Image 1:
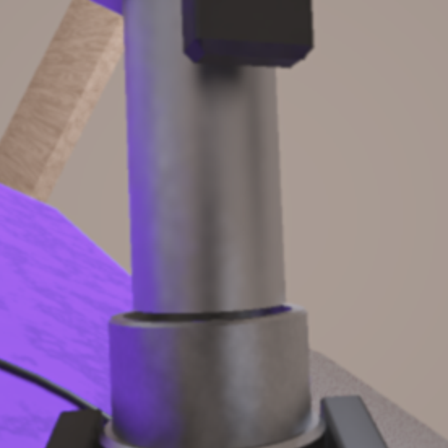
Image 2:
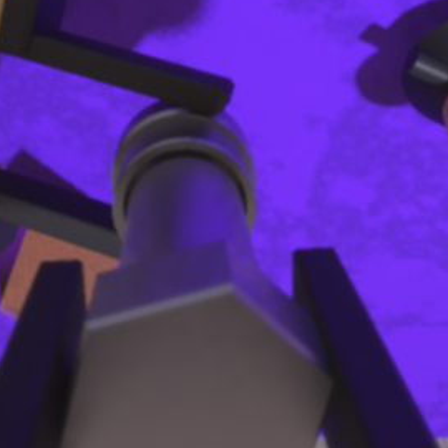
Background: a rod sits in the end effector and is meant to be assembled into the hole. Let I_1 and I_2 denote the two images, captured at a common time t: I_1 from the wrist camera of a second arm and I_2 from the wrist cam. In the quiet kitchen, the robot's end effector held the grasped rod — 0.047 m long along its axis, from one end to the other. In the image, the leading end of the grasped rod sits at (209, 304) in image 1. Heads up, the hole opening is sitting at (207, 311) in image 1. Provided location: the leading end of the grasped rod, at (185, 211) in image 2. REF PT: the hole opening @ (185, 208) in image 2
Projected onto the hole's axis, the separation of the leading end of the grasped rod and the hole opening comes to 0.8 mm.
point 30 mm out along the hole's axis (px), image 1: (197, 62)
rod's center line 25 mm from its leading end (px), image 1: (201, 97)
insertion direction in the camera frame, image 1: [0.04, 1.00, -0.05]
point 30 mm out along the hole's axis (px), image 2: (189, 308)
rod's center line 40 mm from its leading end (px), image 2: (192, 368)
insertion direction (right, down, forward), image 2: [-0.01, -0.20, 0.98]
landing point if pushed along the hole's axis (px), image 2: (185, 210)
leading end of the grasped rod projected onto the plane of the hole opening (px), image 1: (209, 311)
